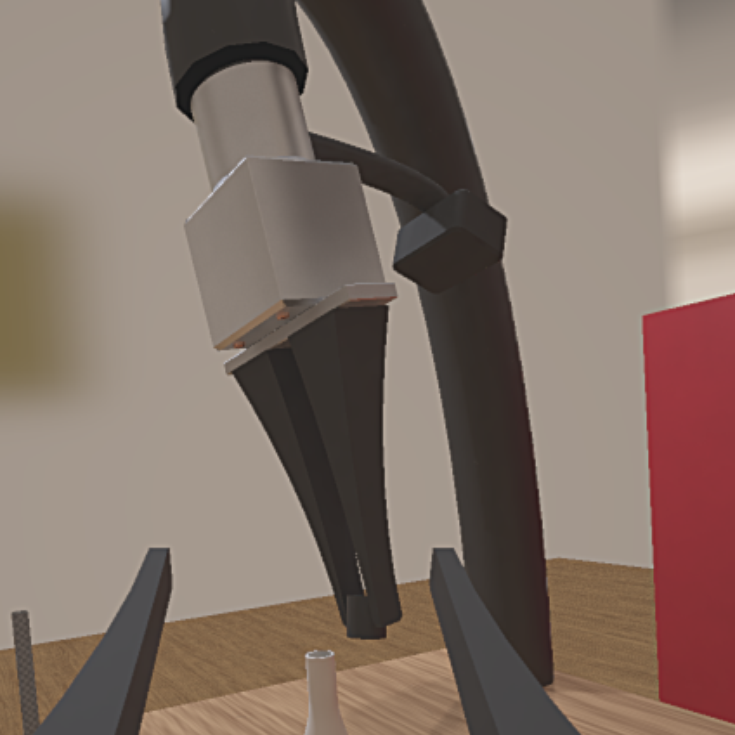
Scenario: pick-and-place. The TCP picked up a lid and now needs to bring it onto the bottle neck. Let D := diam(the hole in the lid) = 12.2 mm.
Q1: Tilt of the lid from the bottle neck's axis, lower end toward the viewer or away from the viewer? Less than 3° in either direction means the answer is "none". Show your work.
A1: If it were straight, the lid would be seen about 76° from end-on
It's seen about 85° from end-on
Its top leans 85 - 76 = 9° away from the viewer, so its lower end points toward the viewer
So: toward
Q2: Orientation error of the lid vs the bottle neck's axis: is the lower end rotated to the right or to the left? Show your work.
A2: Lower end at (366, 637)
10 mm back along its center line: (366, 612)
If it were straight, that would be at (365, 613)
The difference has a component of 1.9 px to the right
At about 2.49 px/mm, that's 1.9 / 2.49 = 0.8 mm
Its top leans asin(0.8 / 10) = 5° that way, so its lower end points to the left
So: left
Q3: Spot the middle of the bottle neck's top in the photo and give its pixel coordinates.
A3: (319, 654)
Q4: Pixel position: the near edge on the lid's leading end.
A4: (367, 639)
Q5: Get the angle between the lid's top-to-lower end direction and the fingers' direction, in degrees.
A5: 15°
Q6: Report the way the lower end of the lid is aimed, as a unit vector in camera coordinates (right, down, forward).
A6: [-0.01, 1.00, -0.09]
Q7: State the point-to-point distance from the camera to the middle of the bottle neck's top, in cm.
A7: 29.5 cm
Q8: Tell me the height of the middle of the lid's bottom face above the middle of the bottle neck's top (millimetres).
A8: 1.5 mm
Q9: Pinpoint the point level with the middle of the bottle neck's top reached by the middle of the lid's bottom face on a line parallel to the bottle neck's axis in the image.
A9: (367, 641)
